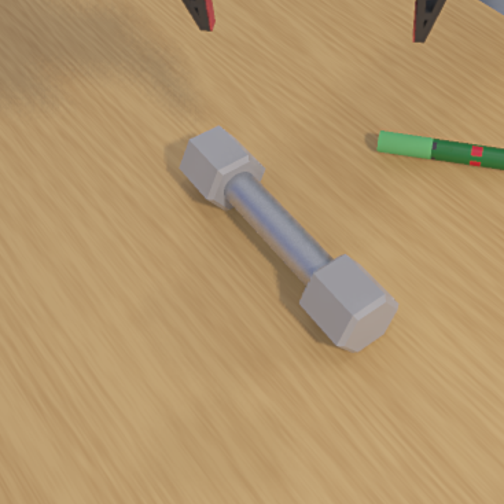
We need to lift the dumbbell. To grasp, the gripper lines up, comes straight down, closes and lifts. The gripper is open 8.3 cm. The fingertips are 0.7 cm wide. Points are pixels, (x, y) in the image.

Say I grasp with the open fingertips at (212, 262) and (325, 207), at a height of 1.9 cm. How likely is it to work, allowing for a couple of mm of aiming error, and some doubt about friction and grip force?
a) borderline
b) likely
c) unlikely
a
